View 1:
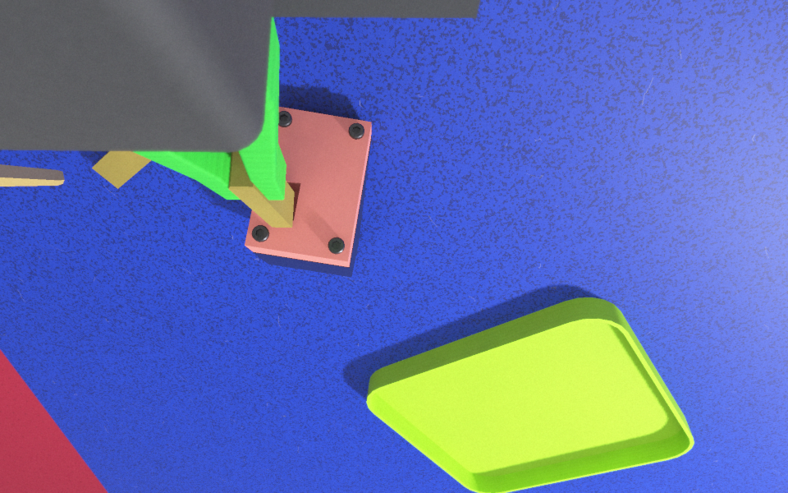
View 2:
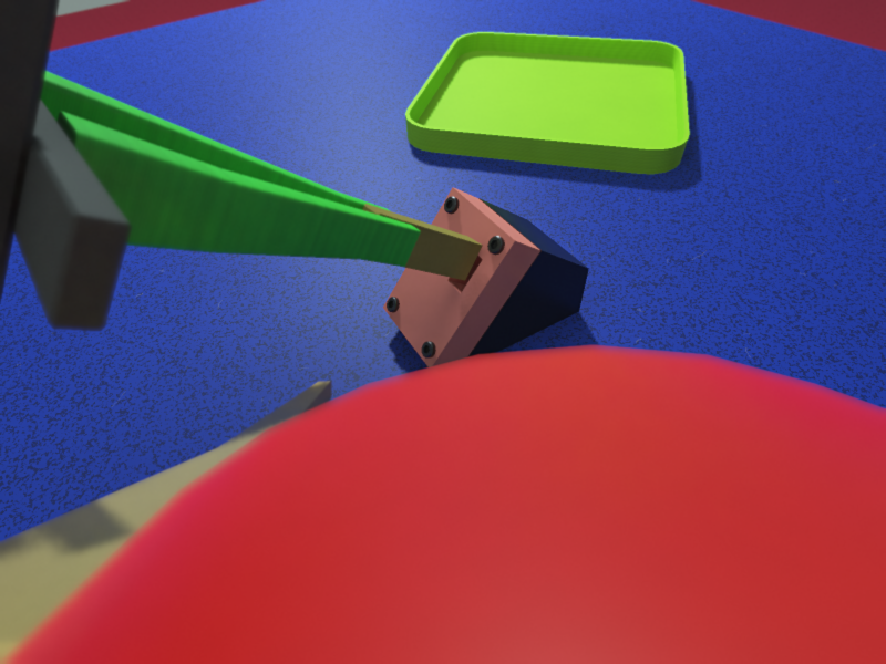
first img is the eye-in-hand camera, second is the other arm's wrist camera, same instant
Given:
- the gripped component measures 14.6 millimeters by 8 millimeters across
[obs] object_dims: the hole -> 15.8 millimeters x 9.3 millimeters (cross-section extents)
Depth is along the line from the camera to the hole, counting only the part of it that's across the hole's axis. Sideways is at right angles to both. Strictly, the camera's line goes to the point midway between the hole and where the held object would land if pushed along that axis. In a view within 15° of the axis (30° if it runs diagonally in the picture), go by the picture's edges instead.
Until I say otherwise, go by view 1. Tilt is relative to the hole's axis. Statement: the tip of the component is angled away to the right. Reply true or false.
true
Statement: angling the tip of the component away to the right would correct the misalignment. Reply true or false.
false
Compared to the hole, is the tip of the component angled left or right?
Right.
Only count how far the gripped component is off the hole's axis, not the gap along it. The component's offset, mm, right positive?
-2.8 mm
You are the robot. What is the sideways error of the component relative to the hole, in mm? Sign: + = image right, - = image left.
-2.8 mm
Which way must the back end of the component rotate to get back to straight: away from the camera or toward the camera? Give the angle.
Toward the camera, 2.7°
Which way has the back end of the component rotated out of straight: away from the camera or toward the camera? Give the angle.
Away from the camera, 2.7°
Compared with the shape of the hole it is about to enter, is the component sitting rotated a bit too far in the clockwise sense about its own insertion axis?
No
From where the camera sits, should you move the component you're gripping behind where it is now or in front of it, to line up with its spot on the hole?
Behind
